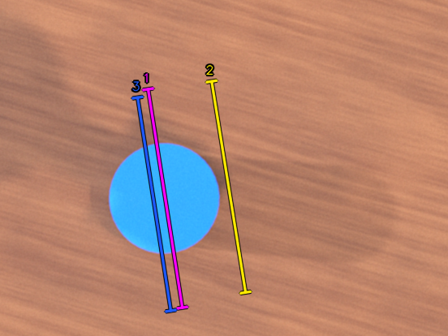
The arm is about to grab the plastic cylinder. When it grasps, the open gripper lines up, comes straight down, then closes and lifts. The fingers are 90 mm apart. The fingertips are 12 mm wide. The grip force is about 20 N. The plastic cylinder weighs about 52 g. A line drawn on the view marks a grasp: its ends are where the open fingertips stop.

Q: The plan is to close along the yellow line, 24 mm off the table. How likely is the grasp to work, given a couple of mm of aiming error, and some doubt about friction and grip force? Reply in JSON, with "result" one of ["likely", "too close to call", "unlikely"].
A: {"result": "unlikely"}
